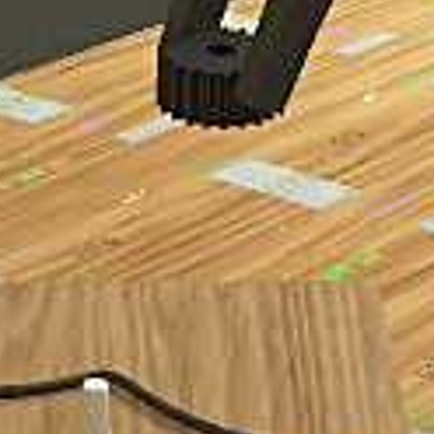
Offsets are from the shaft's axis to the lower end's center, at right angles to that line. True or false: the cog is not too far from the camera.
False
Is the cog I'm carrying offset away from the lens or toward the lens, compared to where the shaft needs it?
It's offset away from the lens.
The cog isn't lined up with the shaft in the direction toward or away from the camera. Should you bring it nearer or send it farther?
Nearer
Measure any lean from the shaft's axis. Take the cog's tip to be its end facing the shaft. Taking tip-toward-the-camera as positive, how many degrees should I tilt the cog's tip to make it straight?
4 degrees
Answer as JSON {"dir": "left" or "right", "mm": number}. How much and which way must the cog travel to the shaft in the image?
{"dir": "left", "mm": 36}
